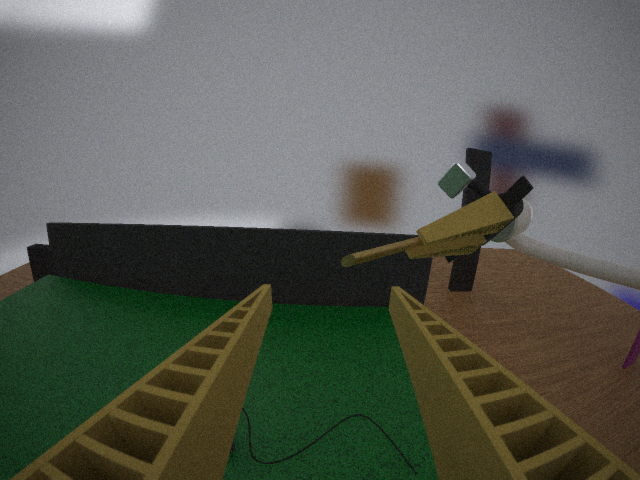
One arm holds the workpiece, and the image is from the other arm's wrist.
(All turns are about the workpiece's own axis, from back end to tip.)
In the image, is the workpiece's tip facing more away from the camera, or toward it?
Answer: Toward

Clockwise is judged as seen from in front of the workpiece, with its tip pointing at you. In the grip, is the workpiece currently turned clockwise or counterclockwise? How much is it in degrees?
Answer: Clockwise, 15°

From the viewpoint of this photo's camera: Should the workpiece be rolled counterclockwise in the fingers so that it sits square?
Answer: Yes
